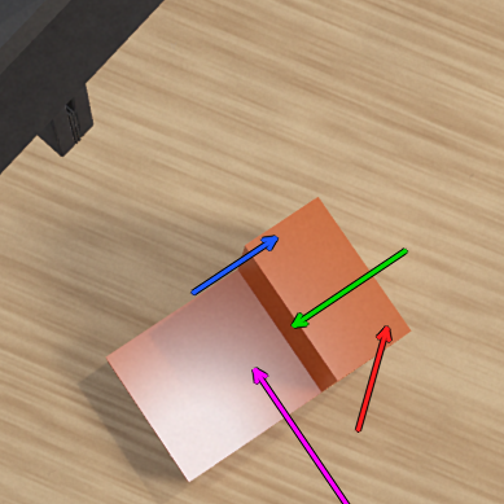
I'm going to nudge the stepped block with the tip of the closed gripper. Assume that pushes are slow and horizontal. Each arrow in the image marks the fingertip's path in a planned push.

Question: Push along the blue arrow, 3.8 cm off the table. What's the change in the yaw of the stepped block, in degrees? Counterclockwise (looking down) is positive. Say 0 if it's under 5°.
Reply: -27
